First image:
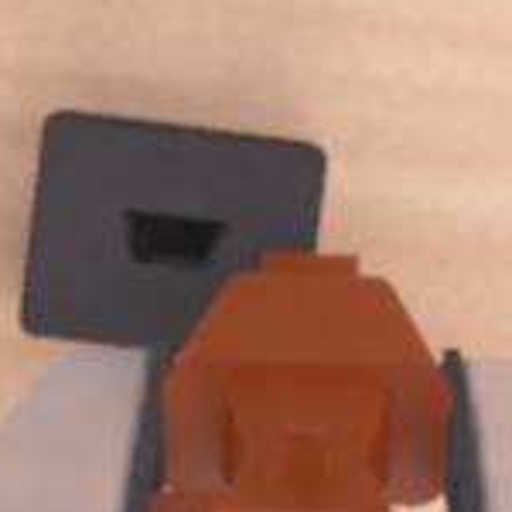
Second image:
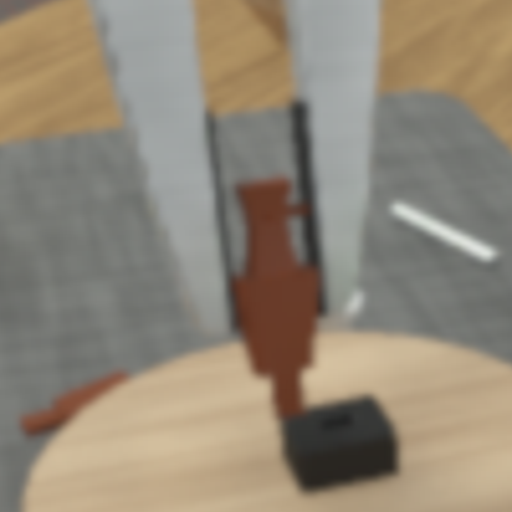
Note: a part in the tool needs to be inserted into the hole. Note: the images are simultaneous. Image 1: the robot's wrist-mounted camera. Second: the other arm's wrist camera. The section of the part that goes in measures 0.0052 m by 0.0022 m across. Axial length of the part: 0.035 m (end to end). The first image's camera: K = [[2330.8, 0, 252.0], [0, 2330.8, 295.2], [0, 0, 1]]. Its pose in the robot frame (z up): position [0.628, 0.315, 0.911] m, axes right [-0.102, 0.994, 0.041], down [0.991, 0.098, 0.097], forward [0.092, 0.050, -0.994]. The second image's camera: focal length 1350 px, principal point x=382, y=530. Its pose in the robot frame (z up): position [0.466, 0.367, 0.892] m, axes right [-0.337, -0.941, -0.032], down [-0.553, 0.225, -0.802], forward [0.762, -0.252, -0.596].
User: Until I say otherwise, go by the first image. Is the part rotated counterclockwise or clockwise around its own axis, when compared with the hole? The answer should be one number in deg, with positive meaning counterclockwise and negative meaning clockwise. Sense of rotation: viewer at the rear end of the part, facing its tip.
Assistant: 6.9
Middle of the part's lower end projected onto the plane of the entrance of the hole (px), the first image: x=307, y=267
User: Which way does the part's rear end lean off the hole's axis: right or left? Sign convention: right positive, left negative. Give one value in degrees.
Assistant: -4.0
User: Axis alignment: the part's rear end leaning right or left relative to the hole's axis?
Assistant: Left
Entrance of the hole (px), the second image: x=337, y=421
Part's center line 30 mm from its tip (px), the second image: x=266, y=216
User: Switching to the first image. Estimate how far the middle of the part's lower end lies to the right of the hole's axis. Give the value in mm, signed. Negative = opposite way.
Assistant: 8
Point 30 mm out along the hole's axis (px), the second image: x=326, y=241
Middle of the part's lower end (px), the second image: x=287, y=414
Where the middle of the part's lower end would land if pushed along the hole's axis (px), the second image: x=289, y=428
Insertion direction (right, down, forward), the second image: [0.03, 0.80, 0.60]
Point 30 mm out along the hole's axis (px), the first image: x=178, y=292
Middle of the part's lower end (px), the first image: x=310, y=271
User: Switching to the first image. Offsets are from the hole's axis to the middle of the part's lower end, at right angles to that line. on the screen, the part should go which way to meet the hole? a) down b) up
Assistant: b
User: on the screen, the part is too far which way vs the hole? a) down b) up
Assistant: a
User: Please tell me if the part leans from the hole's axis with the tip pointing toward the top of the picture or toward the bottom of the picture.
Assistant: Up
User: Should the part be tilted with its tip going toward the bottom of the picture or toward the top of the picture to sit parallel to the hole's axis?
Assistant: Down
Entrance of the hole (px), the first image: x=173, y=241
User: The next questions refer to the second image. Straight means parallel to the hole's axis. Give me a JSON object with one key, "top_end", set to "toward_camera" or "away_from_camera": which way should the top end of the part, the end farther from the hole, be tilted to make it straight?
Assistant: {"top_end": "toward_camera"}
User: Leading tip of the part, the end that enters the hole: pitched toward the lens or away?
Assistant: Toward the lens
